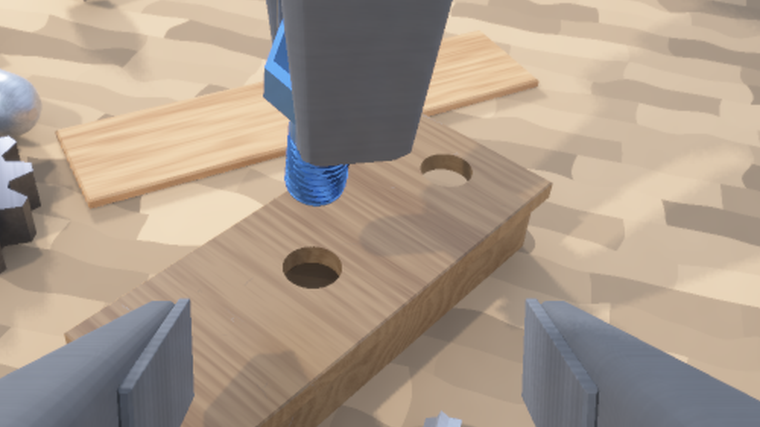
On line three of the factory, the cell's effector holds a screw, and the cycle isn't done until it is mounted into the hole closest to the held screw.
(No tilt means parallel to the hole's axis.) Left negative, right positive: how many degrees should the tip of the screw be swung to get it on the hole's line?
3°

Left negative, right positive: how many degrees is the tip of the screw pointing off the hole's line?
-3°

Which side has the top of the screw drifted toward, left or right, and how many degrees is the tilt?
Right, 3°

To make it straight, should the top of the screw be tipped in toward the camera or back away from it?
It should be tipped 18 degrees back away from the camera.
